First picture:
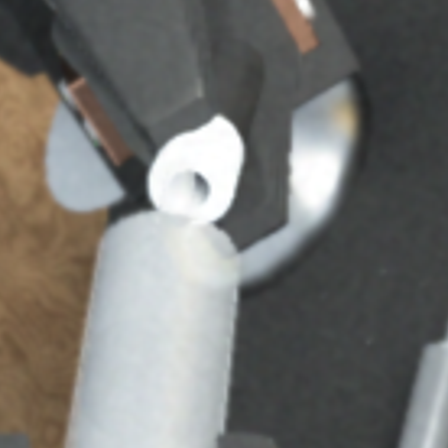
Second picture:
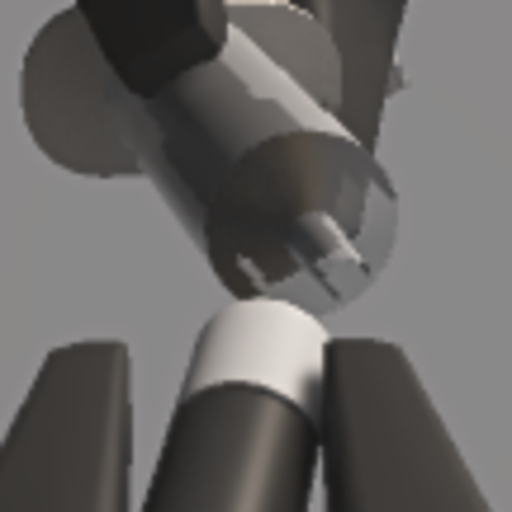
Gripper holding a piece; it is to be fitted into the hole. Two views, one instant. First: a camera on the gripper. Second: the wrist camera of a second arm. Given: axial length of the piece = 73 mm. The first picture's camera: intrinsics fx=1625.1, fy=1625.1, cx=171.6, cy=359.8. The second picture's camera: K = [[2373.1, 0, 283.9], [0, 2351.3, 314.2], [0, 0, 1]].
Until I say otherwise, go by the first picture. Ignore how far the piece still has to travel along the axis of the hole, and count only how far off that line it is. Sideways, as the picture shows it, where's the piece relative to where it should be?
Too far left

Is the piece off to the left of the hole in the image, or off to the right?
It's off to the left.

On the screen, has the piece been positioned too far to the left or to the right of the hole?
It has been positioned too far to the left.

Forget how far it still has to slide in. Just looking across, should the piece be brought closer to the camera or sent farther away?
farther away

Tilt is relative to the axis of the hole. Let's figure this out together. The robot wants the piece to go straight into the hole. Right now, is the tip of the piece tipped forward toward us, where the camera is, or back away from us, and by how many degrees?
Forward toward us, 21 degrees.

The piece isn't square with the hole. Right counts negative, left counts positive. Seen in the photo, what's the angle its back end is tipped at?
-9°

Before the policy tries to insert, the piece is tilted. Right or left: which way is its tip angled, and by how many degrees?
Left, 9 degrees

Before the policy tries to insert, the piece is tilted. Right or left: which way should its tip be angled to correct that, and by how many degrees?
Right, 9 degrees
